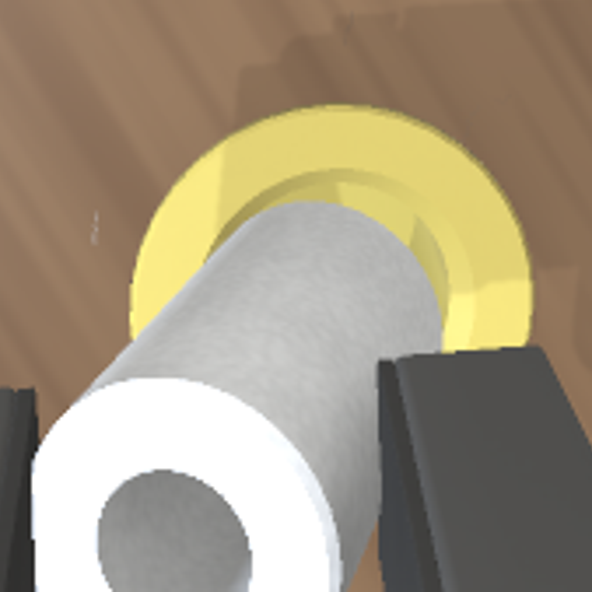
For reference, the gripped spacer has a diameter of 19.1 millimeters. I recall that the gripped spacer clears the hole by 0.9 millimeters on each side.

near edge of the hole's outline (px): (312, 193)
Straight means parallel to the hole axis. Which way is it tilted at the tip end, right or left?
right
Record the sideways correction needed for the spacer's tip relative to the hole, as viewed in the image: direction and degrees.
Left, 20°
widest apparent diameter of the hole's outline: 242 px
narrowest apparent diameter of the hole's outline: 229 px
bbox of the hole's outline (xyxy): [216, 190, 452, 425]
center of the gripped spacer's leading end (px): (320, 325)
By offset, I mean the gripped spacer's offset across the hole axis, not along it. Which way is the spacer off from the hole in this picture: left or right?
left
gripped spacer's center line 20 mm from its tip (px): (233, 459)
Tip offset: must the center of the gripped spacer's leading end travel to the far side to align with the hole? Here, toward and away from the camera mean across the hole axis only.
yes
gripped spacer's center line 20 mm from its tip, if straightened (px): (347, 467)
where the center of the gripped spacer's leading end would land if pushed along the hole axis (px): (305, 248)
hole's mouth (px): (335, 308)
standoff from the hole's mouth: 15.0 mm
